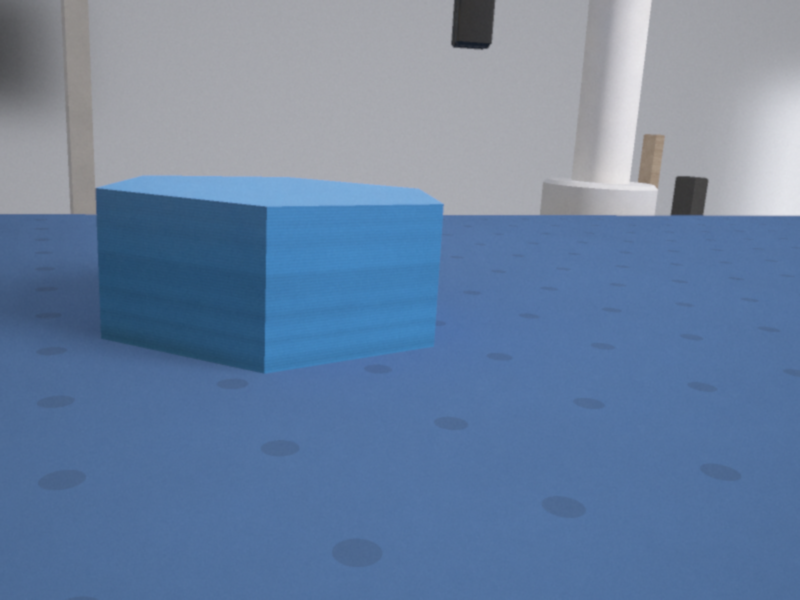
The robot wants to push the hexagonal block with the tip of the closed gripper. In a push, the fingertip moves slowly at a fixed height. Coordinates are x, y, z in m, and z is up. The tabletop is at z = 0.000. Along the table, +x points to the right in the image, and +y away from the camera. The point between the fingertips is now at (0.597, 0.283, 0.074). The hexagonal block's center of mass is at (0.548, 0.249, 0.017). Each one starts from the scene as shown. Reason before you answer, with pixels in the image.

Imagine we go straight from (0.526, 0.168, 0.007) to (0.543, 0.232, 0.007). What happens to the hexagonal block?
Center of mass: (278, 254)
Path: (38, 397) to (244, 305)
The line of the push goes through the center of mass.
That leaves almost no lever to turn it.
Answer: It slides along with almost no turn.

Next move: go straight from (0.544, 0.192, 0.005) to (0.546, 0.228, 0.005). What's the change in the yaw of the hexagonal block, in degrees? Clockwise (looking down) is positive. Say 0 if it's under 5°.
Center of mass: (278, 254)
Path: (202, 366) to (253, 318)
Looking along the push, its line passes 0.001 m left of the center of mass.
That leaves almost no lever to turn it.
Answer: 0

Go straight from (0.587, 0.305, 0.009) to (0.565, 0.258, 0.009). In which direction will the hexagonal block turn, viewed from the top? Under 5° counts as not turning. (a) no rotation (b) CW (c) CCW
Center of mass: (278, 254)
Path: (419, 256) to (346, 281)
Looking along the push, its line passes 0.012 m left of the center of mass.
Pushing on the left turns it clockwise.
Answer: b

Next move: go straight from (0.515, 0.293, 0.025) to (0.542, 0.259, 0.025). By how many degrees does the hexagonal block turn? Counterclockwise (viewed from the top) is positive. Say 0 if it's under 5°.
Center of mass: (278, 254)
Path: (195, 201) to (260, 219)
Looking along the push, its line passes 0.001 m left of the center of mass.
That leaves almost no lever to turn it.
Answer: 0

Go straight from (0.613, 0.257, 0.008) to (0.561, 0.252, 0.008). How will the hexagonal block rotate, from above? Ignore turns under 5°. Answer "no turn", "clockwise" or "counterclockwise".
Center of mass: (278, 254)
Path: (523, 295) to (327, 289)
Looking along the push, its line passes 0.001 m right of the center of mass.
That leaves almost no lever to turn it.
Answer: no turn

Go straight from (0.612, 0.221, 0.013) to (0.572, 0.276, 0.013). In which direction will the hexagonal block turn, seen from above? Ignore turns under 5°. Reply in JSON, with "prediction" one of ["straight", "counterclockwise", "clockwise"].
Center of mass: (278, 254)
Path: (544, 308) to (374, 257)
Looking along the push, its line passes 0.035 m right of the center of mass.
Pushing on the right turns it counterclockwise.
Answer: {"prediction": "counterclockwise"}

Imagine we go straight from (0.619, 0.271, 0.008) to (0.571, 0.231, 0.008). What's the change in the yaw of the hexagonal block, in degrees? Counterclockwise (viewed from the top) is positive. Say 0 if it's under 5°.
Center of mass: (278, 254)
Path: (535, 285) to (363, 309)
Looking along the push, its line passes 0.029 m left of the center of mass.
Pushing on the left turns it clockwise.
Answer: -21

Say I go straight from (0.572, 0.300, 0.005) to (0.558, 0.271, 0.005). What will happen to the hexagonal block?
Center of mass: (278, 254)
Path: (374, 270) to (324, 286)
The line of the push goes through the center of mass.
That leaves almost no lever to turn it.
Answer: It slides along with almost no turn.
